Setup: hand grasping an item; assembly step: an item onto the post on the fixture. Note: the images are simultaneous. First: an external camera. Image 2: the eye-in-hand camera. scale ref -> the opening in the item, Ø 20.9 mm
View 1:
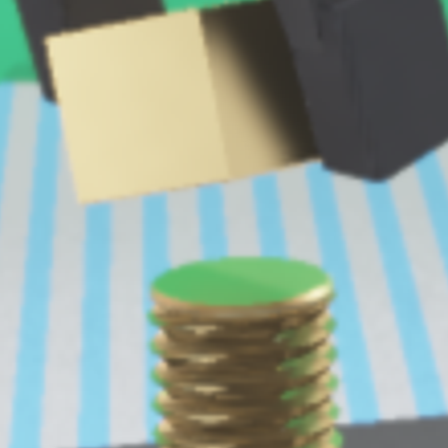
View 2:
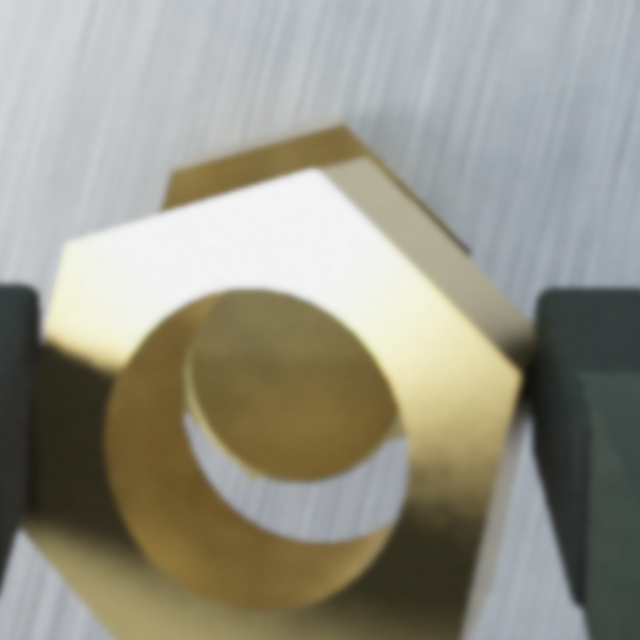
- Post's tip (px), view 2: (299, 366)
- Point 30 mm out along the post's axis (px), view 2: (302, 456)
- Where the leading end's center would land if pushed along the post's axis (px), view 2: (312, 366)
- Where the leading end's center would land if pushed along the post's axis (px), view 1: (246, 282)
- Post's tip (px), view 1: (240, 280)
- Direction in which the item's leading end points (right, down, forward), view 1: [0.19, 0.98, 0.09]
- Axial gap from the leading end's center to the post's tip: 11.8 mm
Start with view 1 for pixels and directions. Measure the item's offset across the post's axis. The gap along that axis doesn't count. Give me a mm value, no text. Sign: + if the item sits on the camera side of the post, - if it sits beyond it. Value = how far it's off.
0.8
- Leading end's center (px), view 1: (241, 170)
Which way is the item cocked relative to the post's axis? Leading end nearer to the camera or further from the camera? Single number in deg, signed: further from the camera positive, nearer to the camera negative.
-11.8
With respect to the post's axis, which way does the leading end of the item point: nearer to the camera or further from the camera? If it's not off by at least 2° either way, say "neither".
Nearer
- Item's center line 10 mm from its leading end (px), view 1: (223, 74)
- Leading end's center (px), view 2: (313, 397)
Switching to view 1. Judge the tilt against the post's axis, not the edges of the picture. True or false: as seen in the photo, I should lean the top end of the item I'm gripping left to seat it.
False
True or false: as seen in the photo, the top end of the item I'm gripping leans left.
True
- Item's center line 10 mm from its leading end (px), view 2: (280, 424)
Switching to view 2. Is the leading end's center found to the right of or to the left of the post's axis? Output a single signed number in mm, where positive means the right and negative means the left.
1.0
